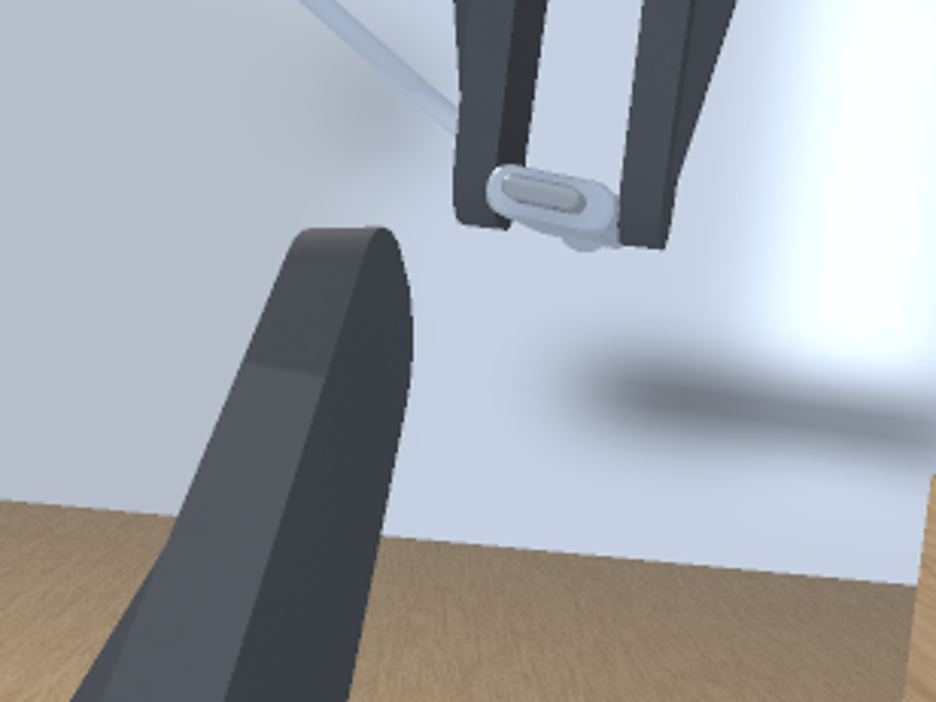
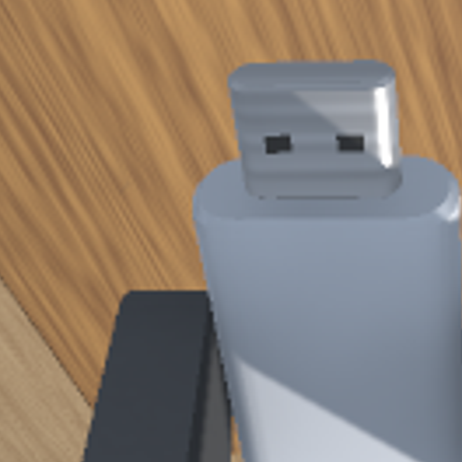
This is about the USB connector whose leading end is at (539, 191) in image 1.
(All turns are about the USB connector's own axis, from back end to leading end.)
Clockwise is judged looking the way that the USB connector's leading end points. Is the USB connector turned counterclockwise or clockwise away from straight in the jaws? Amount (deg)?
counterclockwise, 4°
